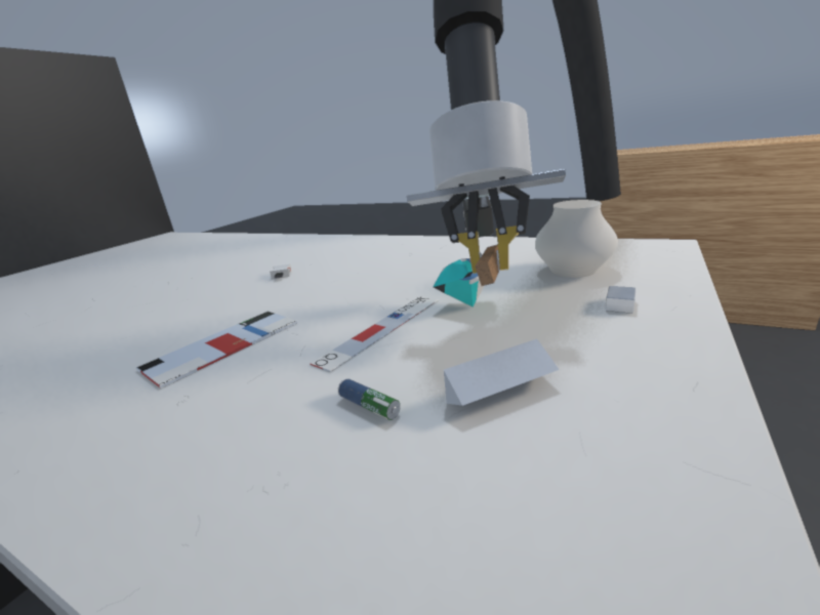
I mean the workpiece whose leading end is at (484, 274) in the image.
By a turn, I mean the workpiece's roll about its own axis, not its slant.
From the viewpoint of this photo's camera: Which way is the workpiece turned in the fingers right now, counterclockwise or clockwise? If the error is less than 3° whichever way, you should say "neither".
Counterclockwise
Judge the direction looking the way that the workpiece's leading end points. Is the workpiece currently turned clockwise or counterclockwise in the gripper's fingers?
Clockwise
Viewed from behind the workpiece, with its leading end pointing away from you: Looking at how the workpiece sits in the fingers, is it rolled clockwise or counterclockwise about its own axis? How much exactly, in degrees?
Clockwise, 10°
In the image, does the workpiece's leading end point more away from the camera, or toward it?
Toward
